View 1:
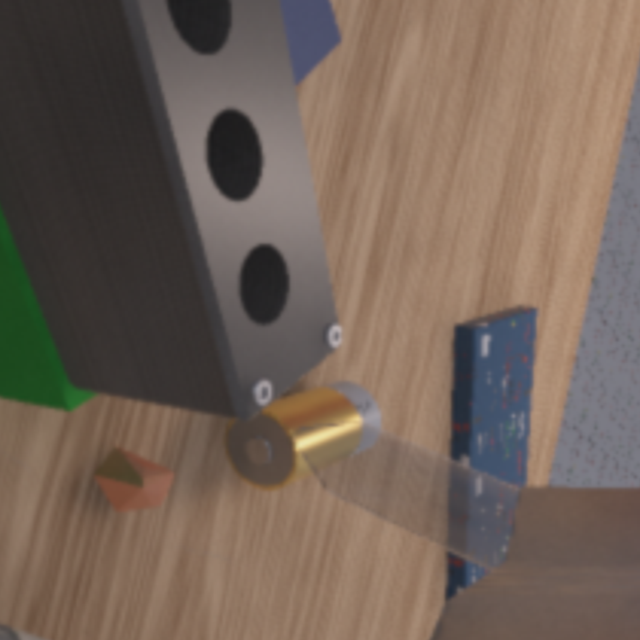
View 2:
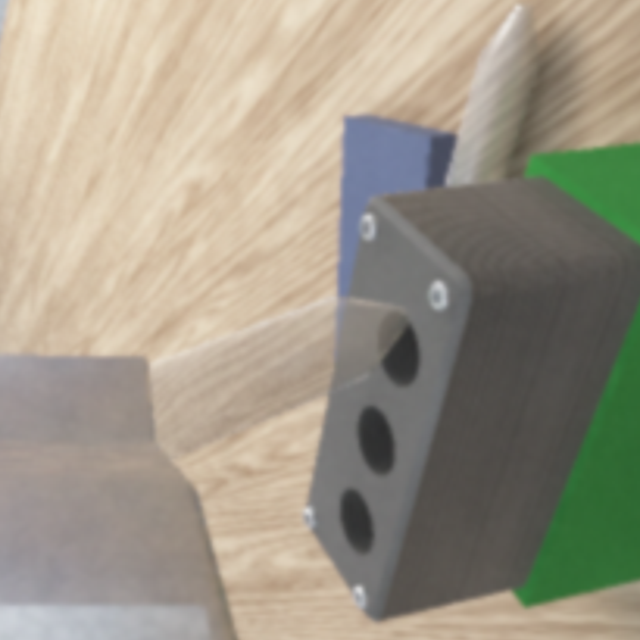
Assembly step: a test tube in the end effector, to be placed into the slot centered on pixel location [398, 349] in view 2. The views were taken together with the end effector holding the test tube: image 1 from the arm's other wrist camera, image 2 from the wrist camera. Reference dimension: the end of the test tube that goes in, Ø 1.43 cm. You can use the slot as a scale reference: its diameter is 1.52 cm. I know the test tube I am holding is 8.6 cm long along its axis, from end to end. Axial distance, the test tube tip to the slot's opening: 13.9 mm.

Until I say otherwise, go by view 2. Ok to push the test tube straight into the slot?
No. Tilt the test tube's rear end 10° up in the image and 14° away from the camera, pivoting on its tip. Move the test tube 5.7 mm down in the image and 26.4 mm away from the camera. Then slide it straight in.
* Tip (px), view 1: [300, 436]
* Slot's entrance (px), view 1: [265, 284]
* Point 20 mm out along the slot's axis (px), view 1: [359, 299]
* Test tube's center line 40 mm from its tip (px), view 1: [465, 511]
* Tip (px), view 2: [400, 316]
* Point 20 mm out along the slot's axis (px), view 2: [305, 364]
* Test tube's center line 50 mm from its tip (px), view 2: [160, 412]
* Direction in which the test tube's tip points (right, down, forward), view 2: [0.83, -0.31, 0.46]
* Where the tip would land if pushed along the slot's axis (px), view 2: [472, 305]
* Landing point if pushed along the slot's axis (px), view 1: [235, 423]
